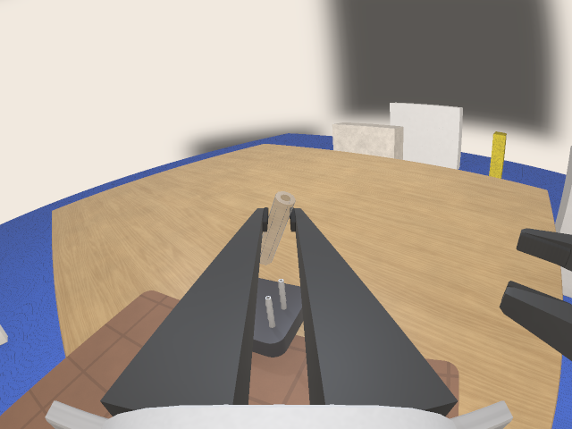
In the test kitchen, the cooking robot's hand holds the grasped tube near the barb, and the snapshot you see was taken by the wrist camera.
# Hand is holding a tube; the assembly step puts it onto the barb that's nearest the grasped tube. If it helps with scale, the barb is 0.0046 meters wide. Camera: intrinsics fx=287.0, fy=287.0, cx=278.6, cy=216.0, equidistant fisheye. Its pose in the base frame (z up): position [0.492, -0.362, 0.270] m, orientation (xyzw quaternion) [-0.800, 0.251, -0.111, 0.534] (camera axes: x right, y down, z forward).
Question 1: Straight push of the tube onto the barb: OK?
Not yet. Tilt the tube's back end 18° left and 20° to the far side, pivoting on its bottom. Shift the tube 1 mm left and 2 mm to the near side. Then guide it straight on.

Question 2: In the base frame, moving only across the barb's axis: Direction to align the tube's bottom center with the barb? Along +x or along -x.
-x

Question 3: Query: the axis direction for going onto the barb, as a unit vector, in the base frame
[0.00, 0.00, -1.00]

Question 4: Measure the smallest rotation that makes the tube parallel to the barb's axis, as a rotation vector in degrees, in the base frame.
[-25, -8, 0]
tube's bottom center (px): (263, 258)
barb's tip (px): (268, 297)
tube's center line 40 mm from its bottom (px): (281, 208)
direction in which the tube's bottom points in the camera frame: [-0.26, 0.72, 0.64]
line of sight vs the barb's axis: 50°
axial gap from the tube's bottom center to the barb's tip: 30 mm
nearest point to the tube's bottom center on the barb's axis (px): (262, 259)
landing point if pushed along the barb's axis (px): (269, 296)
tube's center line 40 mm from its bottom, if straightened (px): (255, 195)
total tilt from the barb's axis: 27°
